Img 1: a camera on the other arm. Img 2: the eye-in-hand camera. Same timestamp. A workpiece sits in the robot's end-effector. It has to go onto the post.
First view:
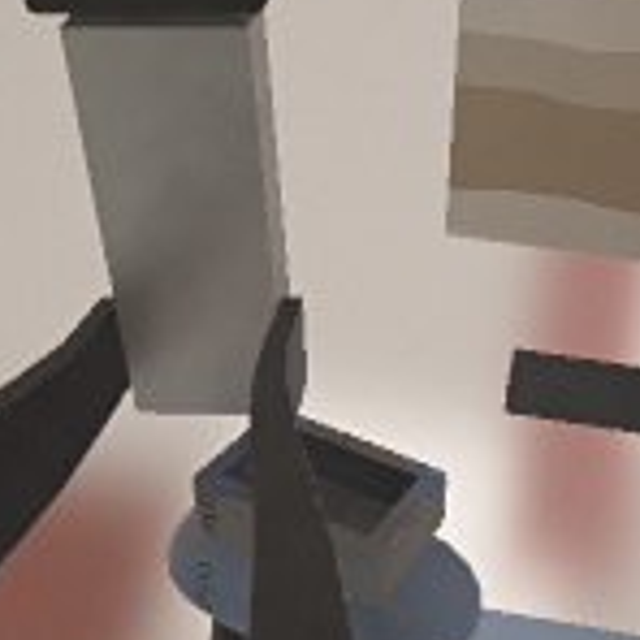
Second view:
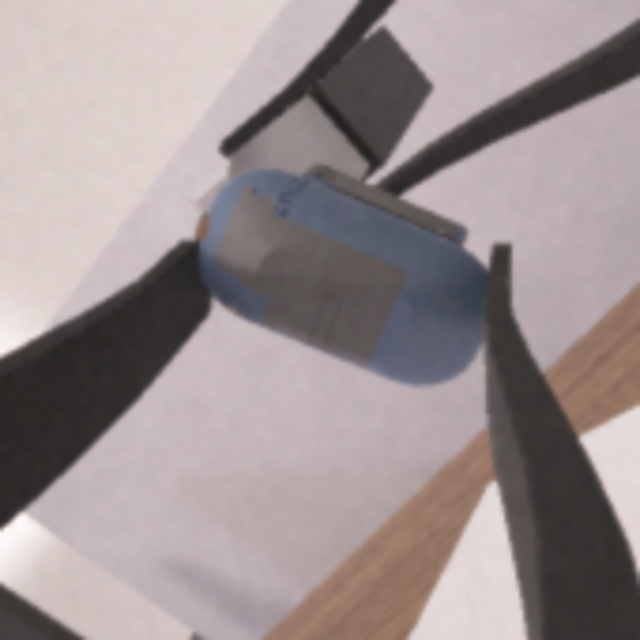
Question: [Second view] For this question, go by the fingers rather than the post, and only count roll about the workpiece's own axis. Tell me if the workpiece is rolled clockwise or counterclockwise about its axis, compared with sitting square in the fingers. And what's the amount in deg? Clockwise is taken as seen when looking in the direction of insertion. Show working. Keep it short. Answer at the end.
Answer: Across its leading end, its midline runs from [296, 210] to [449, 276]
Square in the fingers, that would run from [292, 242] to [455, 245]
So it's rolled about 24° clockwise
Answer: 24 deg clockwise

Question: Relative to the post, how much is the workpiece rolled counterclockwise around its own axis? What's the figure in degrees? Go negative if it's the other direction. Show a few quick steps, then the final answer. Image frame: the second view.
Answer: Across its leading end, its midline runs from [296, 210] to [449, 276]
Matched to the post, that would run from [318, 179] to [426, 305]
So it's rolled about 28° counterclockwise
Answer: 28

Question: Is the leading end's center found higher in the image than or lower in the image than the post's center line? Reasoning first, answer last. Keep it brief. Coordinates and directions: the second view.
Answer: Leading end at [373, 243], post at [246, 225]
Gap along the axis ≈ 1.0 mm
Pushed straight on, it lands at [374, 241]
Its miss has a component of 15.7 px down in the image
Scale that way ≈ 5.26 px/mm
Offset = 15.7 / 5.26 = 3.0 mm
Answer: lower

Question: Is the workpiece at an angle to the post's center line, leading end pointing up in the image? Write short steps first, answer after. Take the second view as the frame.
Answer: Leading end at [373, 243]
20 mm back along its center line: [347, 282]
If it were straight, that would be at [351, 287]
The difference has a component of 5.2 px up in the image
At about 5.8 px/mm, that's 5.2 / 5.8 = 0.9 mm
Its back end leans asin(0.9 / 20) = 3° that way, so its leading end points down in the image
Answer: no

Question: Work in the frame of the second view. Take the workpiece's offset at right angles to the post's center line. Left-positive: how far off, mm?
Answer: -23.0 mm

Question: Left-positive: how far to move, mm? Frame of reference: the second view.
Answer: 23.0 mm

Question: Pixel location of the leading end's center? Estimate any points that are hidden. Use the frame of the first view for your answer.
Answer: [321, 475]

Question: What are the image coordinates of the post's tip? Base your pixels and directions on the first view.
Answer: [220, 397]

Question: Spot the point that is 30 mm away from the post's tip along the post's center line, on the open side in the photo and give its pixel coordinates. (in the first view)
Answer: [241, 543]

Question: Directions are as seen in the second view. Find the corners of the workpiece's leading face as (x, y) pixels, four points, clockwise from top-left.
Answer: [314, 159], [471, 228], [429, 322], [278, 259]

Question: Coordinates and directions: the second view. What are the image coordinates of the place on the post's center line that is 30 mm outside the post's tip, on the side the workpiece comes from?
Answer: [184, 291]

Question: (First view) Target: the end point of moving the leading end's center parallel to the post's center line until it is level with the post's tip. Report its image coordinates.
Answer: [320, 469]
